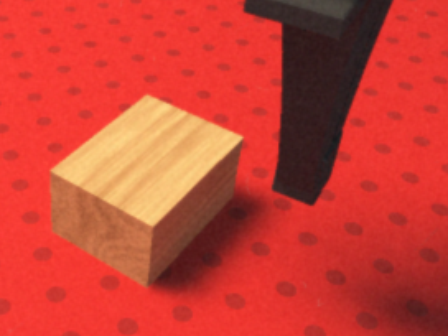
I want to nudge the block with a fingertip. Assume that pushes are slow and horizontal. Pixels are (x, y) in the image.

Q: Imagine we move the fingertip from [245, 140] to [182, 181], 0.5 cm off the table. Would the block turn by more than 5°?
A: No

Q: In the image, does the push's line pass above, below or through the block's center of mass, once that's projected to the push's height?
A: Through it

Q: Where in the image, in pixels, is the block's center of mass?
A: [147, 184]

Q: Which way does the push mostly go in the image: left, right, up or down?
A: left
